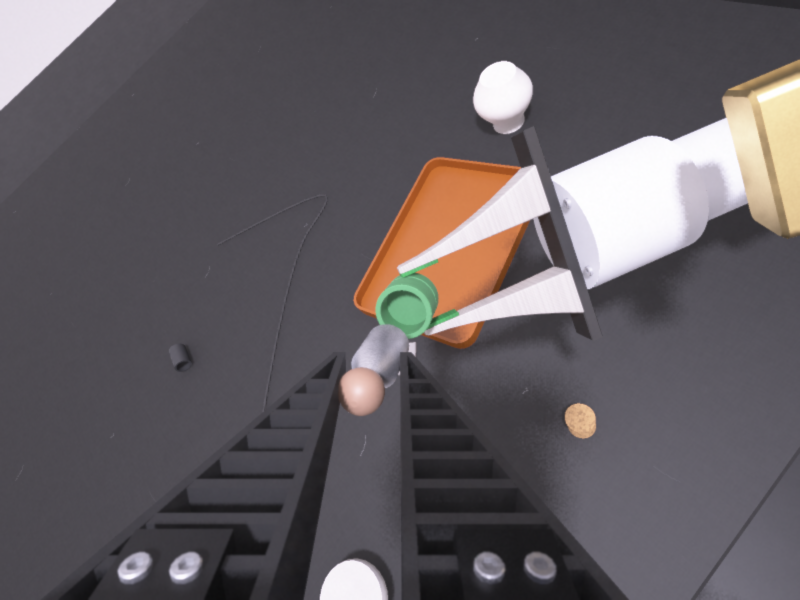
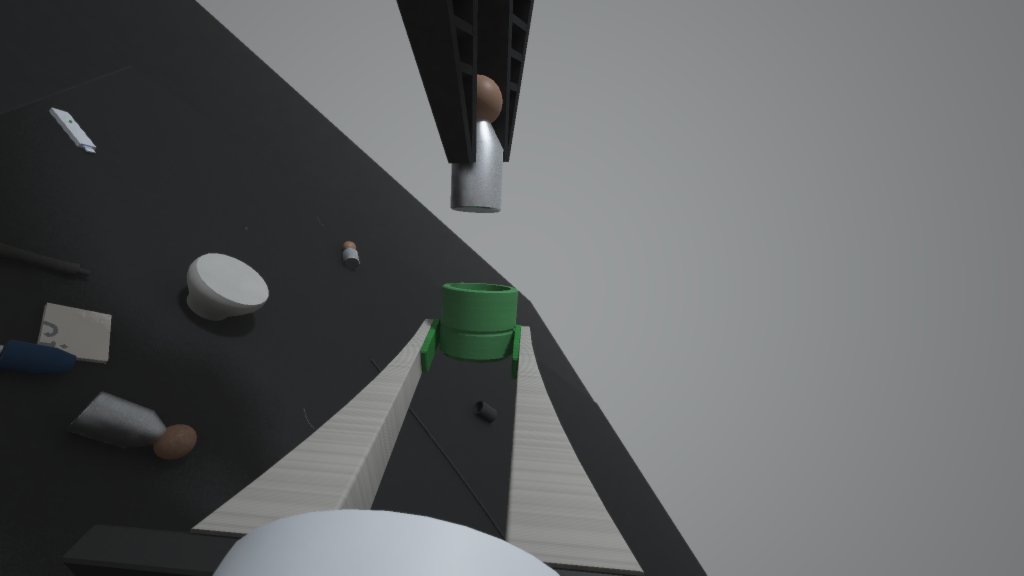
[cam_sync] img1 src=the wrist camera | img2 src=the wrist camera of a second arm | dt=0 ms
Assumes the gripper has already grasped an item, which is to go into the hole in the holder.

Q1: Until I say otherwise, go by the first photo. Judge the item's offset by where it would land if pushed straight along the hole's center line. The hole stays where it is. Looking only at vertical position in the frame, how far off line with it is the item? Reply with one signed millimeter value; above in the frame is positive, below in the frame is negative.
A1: -3.9 mm
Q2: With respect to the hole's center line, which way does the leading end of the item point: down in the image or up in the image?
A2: up
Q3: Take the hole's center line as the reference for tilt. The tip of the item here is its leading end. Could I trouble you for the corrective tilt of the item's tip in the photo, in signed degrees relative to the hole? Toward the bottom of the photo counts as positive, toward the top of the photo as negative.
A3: +2°
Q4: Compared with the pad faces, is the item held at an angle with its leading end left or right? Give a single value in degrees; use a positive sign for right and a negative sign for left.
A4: 13
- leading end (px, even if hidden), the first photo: [388, 343]
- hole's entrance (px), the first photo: [403, 312]
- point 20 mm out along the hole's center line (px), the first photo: [392, 328]
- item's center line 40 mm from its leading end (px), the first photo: [358, 396]
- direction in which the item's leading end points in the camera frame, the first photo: [0.22, -0.33, 0.92]
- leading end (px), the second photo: [475, 210]
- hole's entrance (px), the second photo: [480, 286]
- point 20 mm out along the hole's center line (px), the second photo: [484, 229]
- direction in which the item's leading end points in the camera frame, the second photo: [-0.04, 0.99, 0.09]
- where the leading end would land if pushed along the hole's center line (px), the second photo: [471, 285]
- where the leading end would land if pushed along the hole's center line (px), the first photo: [402, 320]
